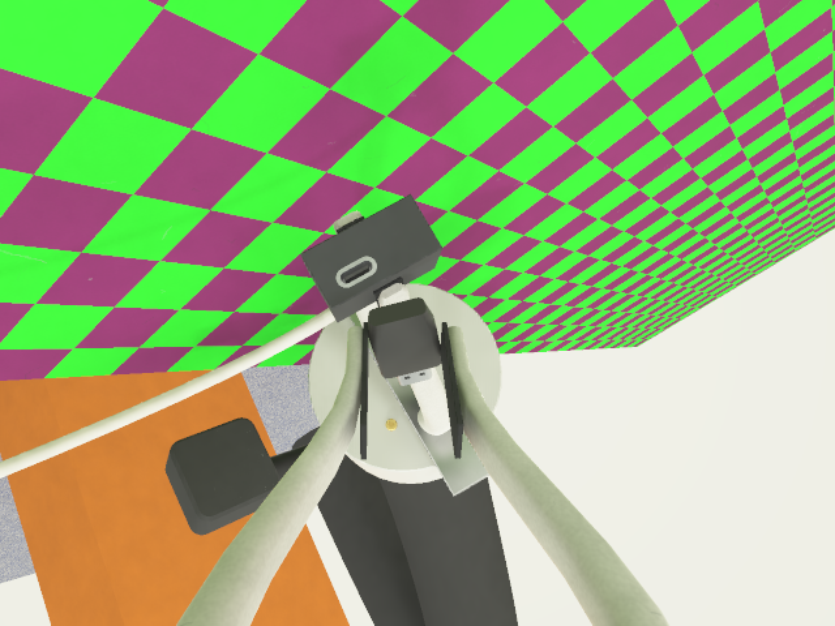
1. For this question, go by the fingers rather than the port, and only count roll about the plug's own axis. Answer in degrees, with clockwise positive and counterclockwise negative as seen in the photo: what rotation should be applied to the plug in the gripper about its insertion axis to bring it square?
+10°
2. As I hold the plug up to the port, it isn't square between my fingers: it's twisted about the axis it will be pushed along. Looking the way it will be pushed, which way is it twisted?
Counterclockwise
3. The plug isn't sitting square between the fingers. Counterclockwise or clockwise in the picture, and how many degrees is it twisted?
Counterclockwise, 10°
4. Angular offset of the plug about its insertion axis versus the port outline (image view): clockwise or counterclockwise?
clockwise
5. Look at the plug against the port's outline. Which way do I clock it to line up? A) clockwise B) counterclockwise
B
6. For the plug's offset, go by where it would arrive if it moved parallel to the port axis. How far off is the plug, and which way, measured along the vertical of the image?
26.7 mm toward the bottom
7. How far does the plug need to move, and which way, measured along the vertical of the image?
26.7 mm toward the top
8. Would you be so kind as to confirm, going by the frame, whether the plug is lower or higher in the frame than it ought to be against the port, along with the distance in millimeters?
Lower, 26.7 mm
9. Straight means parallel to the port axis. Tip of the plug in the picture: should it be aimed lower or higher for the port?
higher
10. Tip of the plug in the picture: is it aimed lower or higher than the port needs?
lower
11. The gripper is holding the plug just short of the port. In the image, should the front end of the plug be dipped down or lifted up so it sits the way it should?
up
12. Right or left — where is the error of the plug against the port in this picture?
Right
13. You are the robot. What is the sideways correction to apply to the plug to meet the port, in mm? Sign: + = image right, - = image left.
-14.7 mm
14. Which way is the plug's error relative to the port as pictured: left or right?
Right
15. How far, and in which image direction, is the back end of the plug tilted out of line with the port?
11° to the left
